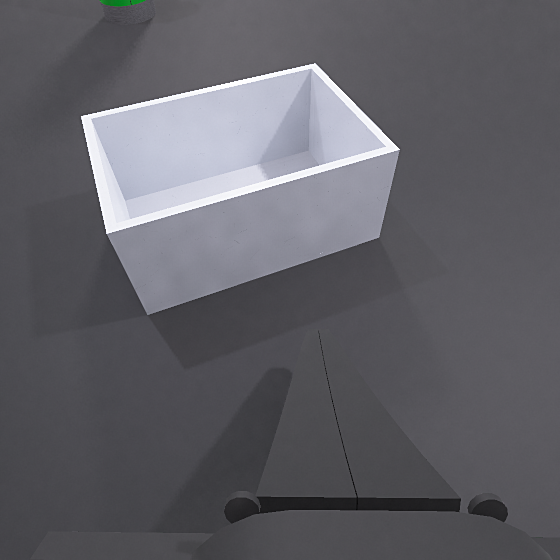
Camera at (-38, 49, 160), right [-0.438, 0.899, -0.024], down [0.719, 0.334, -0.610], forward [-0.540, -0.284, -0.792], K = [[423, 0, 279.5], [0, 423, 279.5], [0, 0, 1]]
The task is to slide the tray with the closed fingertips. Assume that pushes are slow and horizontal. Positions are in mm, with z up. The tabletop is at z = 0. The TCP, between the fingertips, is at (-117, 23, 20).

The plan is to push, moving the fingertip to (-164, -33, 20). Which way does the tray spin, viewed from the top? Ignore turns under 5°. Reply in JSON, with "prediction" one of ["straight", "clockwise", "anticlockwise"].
{"prediction": "straight"}

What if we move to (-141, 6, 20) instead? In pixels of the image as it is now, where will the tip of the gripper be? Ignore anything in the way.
(302, 271)

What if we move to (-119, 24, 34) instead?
(324, 309)

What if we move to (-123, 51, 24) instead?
(396, 343)

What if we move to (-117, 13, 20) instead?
(294, 321)

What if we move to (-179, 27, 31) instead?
(382, 211)
